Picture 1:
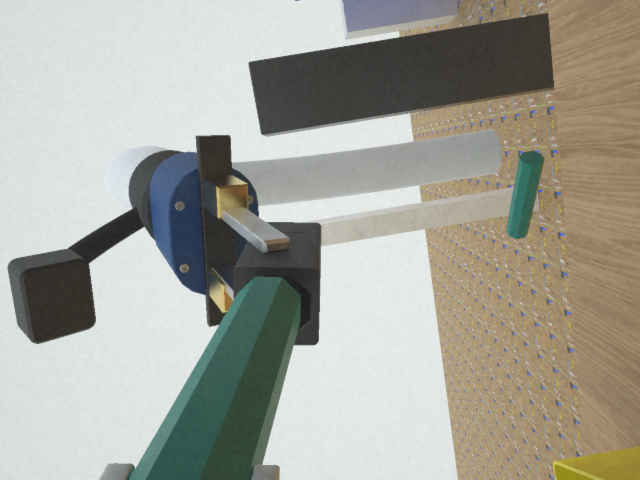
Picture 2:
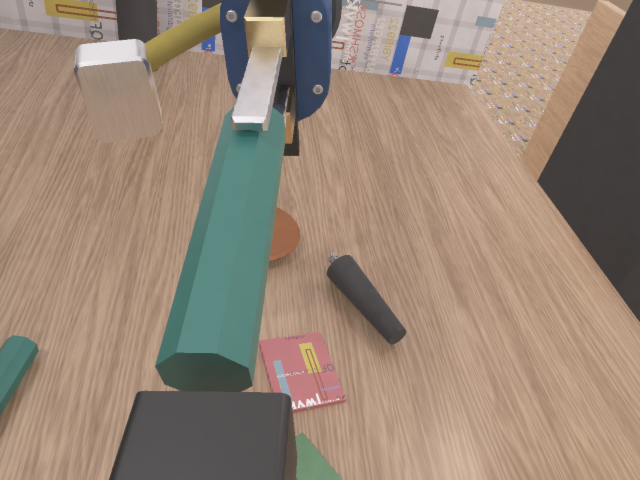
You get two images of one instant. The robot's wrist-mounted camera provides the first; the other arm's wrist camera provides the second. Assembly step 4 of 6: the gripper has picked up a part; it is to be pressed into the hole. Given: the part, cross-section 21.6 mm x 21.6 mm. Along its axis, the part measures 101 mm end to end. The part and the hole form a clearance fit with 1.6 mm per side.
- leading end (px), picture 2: (205, 376)
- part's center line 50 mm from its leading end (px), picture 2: (235, 225)

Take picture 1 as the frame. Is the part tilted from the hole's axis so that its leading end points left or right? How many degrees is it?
right, 4°

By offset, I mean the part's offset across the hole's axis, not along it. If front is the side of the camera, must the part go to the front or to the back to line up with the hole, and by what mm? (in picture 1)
To the back, 6 mm.

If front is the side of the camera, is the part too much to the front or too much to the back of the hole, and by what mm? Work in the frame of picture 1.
Too much to the front, 6 mm.
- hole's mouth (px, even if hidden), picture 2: (223, 428)
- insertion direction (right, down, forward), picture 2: [-0.01, 0.69, -0.72]
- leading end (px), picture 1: (269, 306)
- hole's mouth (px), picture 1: (276, 307)
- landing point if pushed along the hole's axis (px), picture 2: (194, 425)
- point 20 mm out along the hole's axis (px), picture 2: (236, 352)
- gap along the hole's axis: 12 mm

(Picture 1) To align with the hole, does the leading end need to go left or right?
right
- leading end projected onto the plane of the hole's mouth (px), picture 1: (273, 291)
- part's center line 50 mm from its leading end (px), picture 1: (234, 390)
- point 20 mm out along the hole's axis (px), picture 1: (271, 332)

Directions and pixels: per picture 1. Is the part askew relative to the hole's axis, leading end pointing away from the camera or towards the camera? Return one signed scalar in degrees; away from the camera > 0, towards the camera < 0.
-1

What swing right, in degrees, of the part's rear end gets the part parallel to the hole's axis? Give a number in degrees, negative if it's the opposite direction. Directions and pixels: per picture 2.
1

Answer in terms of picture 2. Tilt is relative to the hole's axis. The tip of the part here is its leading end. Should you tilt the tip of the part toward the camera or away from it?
toward
